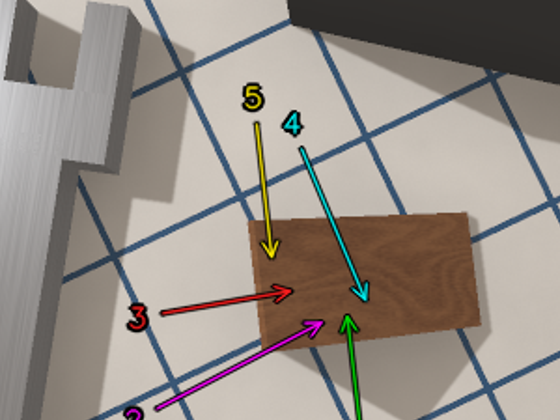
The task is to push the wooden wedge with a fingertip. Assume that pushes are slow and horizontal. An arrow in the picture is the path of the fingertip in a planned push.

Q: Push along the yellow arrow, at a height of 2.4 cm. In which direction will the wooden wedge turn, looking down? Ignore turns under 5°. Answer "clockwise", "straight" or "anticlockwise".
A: anticlockwise
